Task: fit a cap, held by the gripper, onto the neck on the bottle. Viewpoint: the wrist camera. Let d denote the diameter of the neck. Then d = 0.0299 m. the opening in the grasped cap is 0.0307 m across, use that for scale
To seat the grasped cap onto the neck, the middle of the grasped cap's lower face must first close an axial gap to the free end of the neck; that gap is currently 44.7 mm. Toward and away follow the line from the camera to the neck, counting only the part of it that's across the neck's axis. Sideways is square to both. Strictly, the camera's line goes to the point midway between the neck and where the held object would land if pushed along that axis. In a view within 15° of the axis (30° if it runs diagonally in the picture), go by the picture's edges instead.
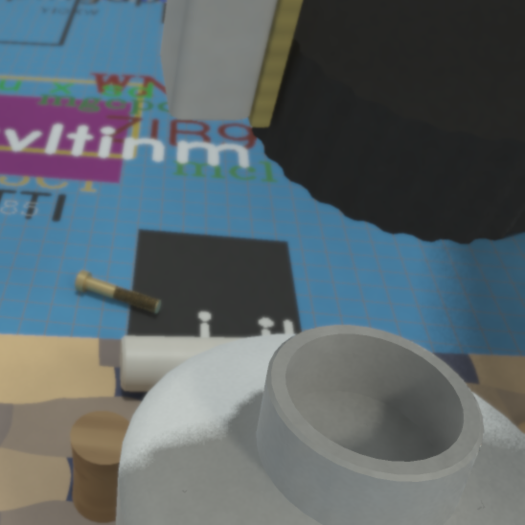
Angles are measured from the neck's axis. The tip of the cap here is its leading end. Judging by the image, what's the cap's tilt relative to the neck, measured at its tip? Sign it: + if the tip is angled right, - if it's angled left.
-10°
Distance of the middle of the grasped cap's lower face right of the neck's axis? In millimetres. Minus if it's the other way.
-5.1
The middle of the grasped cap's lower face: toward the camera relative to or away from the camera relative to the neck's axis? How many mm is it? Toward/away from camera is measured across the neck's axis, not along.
toward, 4.4 mm
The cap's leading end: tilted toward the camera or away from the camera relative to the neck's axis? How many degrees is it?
away, 9 deg
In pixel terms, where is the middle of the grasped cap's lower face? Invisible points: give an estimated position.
(395, 131)
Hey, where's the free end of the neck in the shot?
(371, 391)
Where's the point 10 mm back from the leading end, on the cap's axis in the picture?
(429, 62)
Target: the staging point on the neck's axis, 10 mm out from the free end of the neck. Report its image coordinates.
(385, 341)
